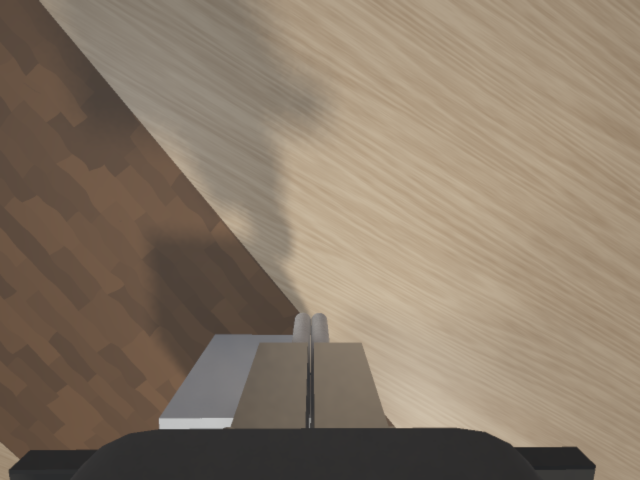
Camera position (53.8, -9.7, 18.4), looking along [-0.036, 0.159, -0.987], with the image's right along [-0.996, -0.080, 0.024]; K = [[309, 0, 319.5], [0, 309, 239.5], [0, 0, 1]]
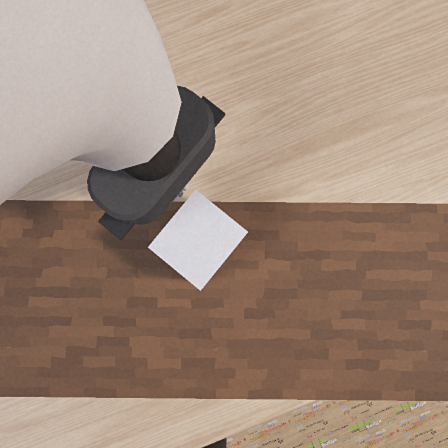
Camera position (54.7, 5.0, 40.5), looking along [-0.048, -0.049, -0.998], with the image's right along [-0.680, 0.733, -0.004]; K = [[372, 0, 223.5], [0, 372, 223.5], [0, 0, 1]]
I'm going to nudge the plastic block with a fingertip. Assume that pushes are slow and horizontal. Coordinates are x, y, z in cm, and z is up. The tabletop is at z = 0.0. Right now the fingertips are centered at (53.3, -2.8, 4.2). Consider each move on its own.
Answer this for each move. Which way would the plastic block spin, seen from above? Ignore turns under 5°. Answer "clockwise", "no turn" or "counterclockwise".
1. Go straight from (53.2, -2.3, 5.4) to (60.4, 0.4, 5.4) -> counterclockwise
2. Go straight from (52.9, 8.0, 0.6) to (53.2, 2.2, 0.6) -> counterclockwise
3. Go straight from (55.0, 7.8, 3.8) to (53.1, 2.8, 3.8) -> counterclockwise
